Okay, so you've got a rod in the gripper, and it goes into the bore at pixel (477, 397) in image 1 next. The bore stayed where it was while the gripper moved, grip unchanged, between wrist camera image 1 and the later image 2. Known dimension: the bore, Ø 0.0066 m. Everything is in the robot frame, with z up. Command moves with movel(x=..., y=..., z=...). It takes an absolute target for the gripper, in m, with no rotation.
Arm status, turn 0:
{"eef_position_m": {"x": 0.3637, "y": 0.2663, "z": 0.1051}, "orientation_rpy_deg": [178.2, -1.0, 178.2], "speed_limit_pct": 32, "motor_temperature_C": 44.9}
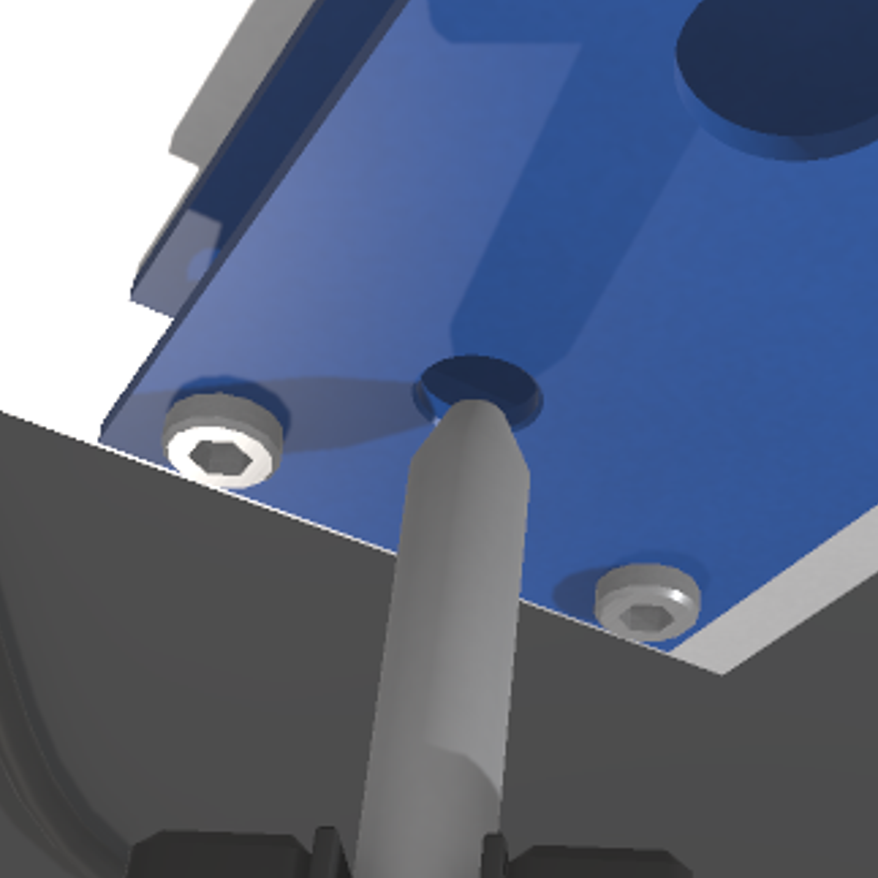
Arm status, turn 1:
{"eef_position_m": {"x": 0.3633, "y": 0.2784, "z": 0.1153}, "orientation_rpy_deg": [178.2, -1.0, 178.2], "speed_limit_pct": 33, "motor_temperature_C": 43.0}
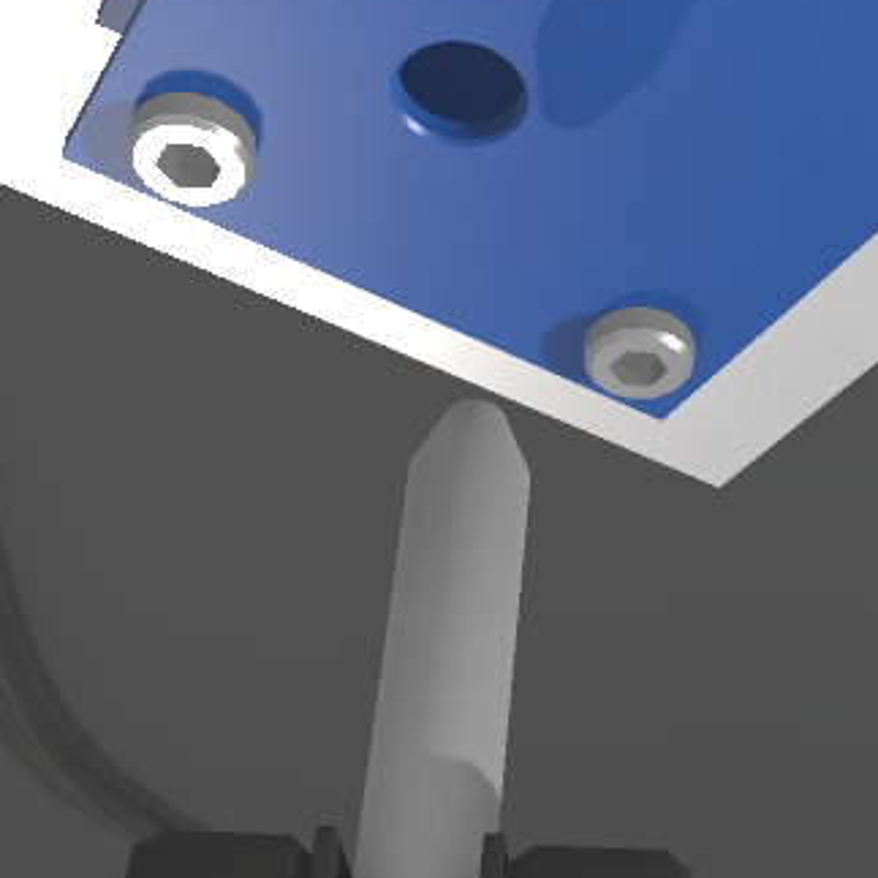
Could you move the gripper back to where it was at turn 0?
movel(x=0.3637, y=0.2663, z=0.1051)
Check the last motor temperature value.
43.0 C
